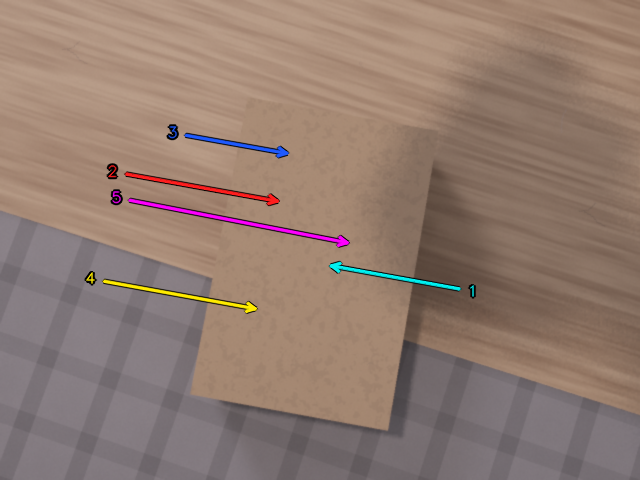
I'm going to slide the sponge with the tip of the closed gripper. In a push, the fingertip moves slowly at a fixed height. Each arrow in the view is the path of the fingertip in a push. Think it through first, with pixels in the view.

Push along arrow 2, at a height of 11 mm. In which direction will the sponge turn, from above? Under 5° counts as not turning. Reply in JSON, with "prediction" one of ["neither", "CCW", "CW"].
Center of mass: [316, 262]
Path: [126, 174] to [277, 201]
Looking along the push, its line passes 21 mm left of the center of mass.
Pushing on the left turns it clockwise.
Answer: {"prediction": "CW"}
